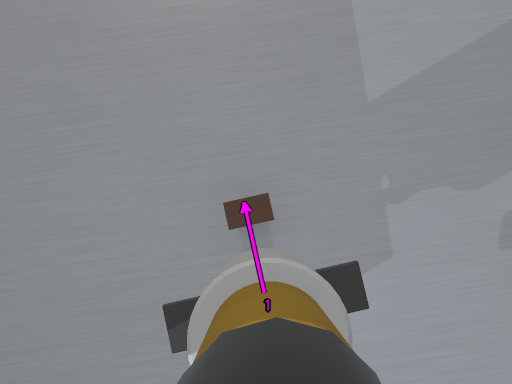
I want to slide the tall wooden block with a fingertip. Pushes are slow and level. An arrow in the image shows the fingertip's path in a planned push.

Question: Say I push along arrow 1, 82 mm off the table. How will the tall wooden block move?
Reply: It starts to tip over.
